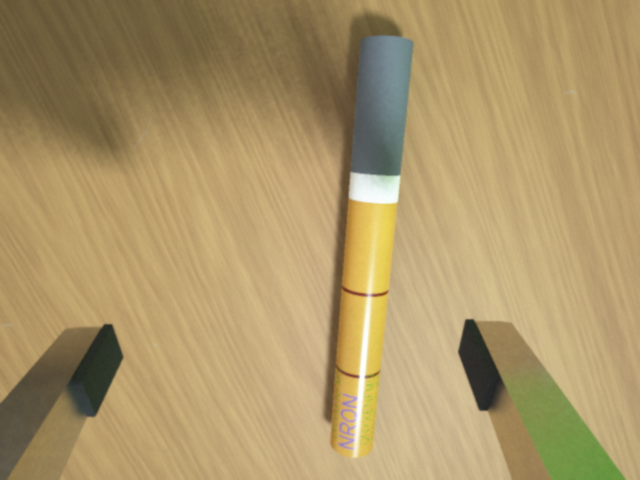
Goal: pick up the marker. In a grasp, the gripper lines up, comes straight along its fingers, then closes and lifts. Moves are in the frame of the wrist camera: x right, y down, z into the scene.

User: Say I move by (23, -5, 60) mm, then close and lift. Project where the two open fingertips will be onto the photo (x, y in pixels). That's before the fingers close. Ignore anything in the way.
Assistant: (264, 285) and (473, 283)

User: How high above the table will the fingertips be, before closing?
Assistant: 6 mm

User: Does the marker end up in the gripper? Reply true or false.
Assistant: true

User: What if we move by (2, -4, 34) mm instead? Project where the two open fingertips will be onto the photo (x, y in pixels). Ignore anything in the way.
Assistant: (179, 298) and (432, 294)

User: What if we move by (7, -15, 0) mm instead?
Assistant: (150, 270) and (492, 266)

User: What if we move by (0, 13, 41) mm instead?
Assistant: (178, 351) and (417, 347)

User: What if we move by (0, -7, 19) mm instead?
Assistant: (151, 295) and (437, 292)

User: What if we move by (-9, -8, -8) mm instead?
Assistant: (54, 308) and (425, 303)
